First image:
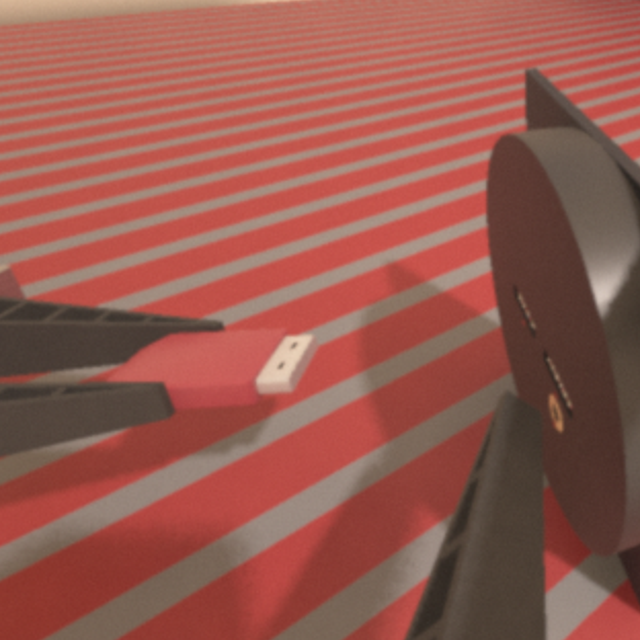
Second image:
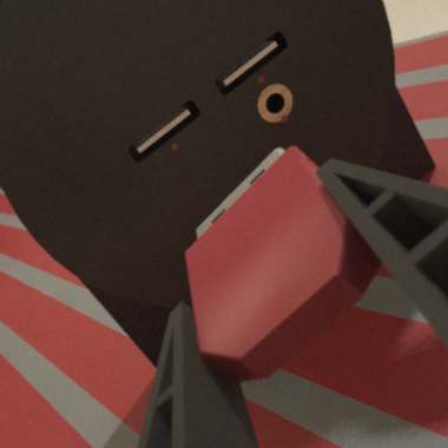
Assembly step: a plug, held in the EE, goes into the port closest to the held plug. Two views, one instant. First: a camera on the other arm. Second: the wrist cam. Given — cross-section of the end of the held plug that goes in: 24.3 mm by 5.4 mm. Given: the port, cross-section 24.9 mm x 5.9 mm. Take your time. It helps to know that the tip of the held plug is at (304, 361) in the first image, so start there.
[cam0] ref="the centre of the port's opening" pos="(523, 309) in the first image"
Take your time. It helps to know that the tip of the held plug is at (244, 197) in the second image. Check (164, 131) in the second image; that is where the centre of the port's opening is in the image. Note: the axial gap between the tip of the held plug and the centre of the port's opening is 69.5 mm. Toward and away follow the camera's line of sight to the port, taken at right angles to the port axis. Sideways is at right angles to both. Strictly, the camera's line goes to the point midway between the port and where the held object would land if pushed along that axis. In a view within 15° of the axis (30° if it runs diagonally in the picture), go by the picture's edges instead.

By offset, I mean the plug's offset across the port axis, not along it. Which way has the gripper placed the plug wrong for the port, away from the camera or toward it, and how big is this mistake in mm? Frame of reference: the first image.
Away from the camera, 4.6 mm.
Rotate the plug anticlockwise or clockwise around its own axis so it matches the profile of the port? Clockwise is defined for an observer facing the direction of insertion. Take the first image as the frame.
clockwise
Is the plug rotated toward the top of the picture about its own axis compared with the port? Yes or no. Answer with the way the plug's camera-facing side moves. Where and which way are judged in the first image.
yes
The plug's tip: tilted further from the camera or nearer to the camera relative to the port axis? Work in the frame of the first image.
nearer
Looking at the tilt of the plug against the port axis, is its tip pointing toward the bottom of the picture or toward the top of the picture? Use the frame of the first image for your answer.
down
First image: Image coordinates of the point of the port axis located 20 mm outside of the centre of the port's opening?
(465, 322)
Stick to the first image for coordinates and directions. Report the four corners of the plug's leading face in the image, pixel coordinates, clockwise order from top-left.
(315, 333), (318, 347), (292, 394), (287, 378)
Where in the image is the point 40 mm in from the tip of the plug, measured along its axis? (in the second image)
(284, 294)
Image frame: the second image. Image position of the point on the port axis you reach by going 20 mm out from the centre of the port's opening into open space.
(181, 140)
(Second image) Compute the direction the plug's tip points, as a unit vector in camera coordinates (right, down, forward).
[0.00, -0.46, 0.89]
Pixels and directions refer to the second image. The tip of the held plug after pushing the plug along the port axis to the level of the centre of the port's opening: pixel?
(164, 146)
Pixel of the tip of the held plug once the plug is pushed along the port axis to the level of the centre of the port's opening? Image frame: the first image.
(521, 312)
